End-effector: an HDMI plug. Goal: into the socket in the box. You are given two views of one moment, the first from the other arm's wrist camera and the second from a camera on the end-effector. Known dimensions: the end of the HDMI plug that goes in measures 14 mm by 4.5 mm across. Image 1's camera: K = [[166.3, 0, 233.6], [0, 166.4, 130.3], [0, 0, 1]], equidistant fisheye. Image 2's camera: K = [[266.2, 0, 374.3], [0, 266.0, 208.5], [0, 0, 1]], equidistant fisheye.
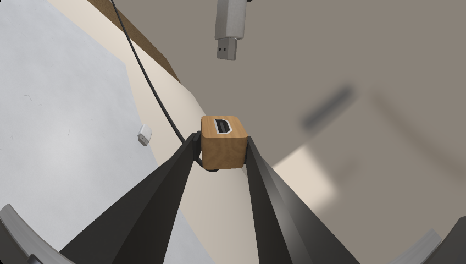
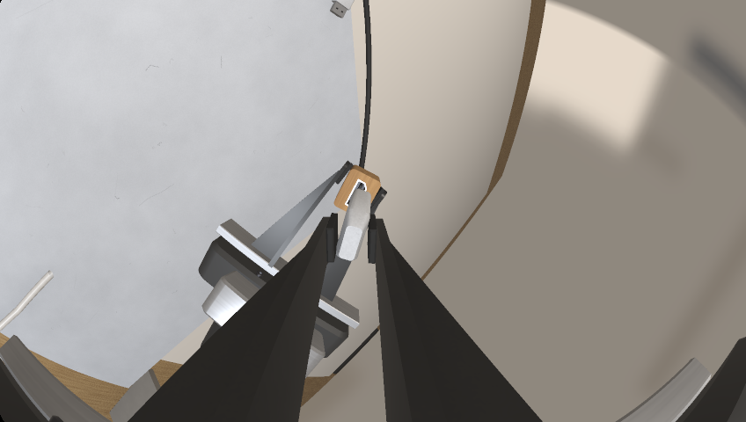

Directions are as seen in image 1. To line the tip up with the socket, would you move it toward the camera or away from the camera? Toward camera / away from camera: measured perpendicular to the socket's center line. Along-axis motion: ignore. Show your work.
Image 1: tip at [226, 59], socket at [222, 125]
Image 2: tip at [358, 203], socket at [356, 194]
Let g be the gap along the axis, d the offset away from image 1's camera, and s the offset to the right in image 1
s ≈ -0.6 mm
In image 1 it looks 28.9 mm out along the axis: 0.91 g + 0.4 d = 28.9
In image 2 it looks 3.9 mm out along the axis: 0.26 g - 0.85 d + 0.45 s = 3.9
Solving: g = 29.9 mm, d = 4.2 mm
Final answer: toward
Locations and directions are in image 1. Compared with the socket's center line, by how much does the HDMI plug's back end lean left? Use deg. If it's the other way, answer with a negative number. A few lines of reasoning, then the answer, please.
Tip at [226, 59]
20 mm back along its center line: [229, 15]
If it were straight, that would be at [230, 15]
The difference has a component of 0.9 px left
At about 2.36 px/mm, that's 0.9 / 2.36 = 0.4 mm
Its back end leans asin(0.4 / 20) = 1° that way, so its tip points right
Final answer: 1
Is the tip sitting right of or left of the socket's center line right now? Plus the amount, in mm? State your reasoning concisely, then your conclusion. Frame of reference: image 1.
Tip at [226, 59], socket at [222, 125]
Gap along the axis ≈ 29.7 mm
Pushed straight in, it lands at [221, 121]
Its miss has a component of 1.3 px left
Scale that way ≈ 2.12 px/mm
Offset = 1.3 / 2.12 = 0.6 mm
Final answer: 0.6 mm left
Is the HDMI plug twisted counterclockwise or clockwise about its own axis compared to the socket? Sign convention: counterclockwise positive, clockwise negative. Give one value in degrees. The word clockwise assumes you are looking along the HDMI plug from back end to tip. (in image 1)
11
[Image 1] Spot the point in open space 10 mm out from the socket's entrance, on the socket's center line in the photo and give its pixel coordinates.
[224, 104]
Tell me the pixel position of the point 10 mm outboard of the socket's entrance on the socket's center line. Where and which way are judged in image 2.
[356, 199]
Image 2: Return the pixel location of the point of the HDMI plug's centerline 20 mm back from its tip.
[355, 219]
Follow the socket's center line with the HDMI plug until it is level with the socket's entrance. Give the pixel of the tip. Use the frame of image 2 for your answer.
[360, 188]
